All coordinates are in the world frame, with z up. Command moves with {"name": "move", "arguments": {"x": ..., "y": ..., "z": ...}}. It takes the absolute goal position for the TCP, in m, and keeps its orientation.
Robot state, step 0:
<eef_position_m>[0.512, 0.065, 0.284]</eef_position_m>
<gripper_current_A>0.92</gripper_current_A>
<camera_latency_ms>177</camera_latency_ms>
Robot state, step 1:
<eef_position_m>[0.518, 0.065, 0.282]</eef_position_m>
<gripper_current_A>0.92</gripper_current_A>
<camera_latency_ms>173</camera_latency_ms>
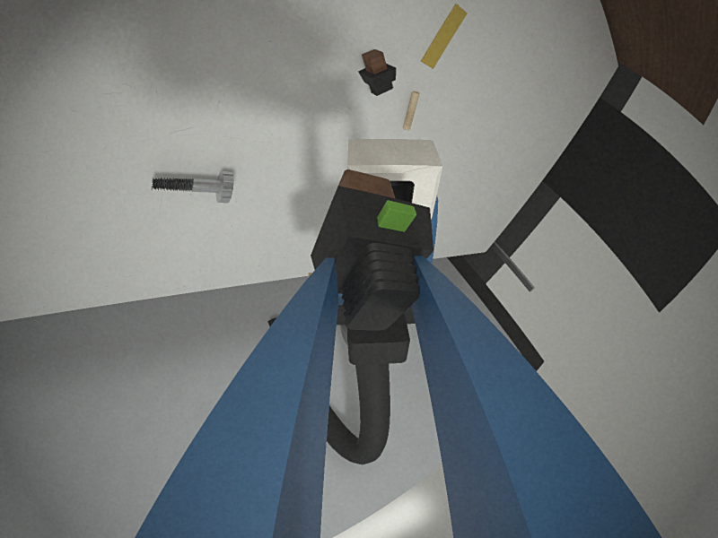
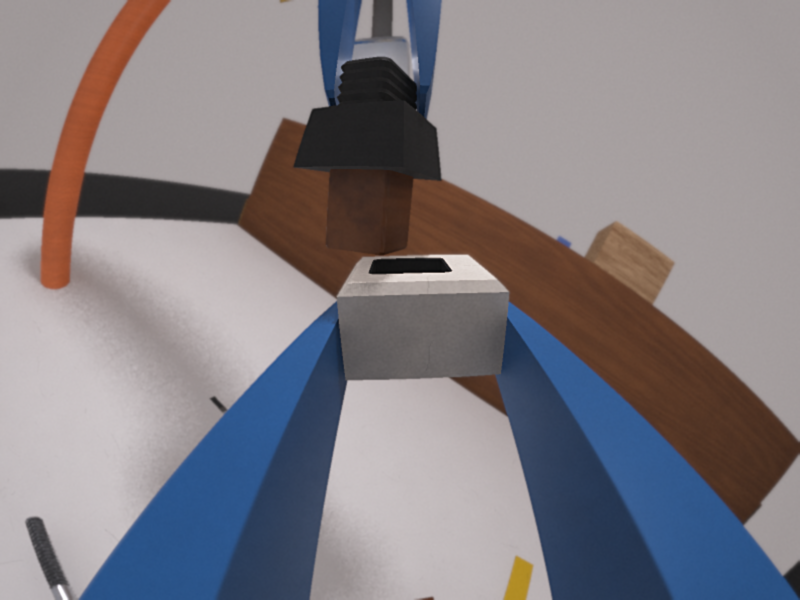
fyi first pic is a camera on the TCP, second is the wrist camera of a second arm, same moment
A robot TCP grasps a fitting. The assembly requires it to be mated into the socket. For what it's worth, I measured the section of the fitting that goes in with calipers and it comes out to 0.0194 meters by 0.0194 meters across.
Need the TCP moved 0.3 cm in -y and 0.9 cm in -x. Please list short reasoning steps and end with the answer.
Now at [0.518, 0.065, 0.282]
Move by [-0.009, -0.003, 0.000]
x: 0.518 - 0.009 = 0.509
y: 0.065 - 0.003 = 0.062
z: 0.282 + 0.000 = 0.282
Answer: {"name": "move", "arguments": {"x": 0.509, "y": 0.062, "z": 0.282}}
